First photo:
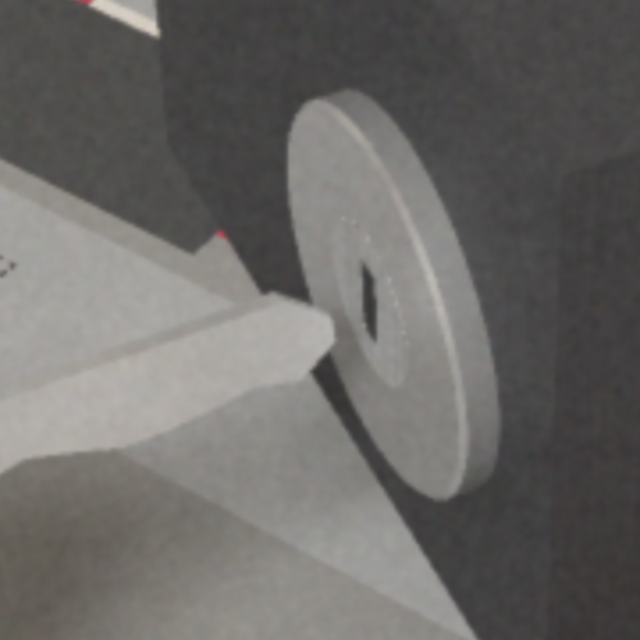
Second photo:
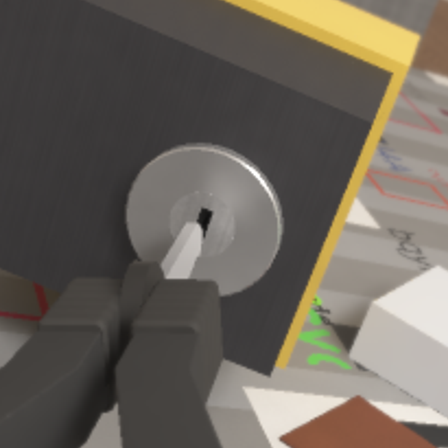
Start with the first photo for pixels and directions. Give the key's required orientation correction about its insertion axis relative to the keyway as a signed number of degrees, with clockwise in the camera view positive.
22°
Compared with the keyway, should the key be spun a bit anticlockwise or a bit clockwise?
clockwise
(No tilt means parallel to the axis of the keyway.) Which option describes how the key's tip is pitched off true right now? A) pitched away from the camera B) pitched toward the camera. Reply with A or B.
A
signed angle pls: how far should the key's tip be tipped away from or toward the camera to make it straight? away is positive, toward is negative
-4°
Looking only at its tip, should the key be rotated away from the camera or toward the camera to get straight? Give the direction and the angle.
Toward the camera, 4°
